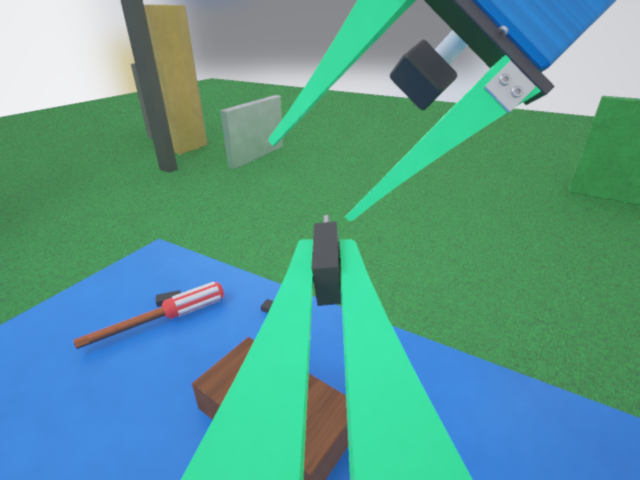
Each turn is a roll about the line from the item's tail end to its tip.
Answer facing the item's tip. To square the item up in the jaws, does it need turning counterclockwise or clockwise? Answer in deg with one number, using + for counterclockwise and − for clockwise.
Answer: +7
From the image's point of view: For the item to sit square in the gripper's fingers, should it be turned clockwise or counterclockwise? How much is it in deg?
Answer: Clockwise, 7°
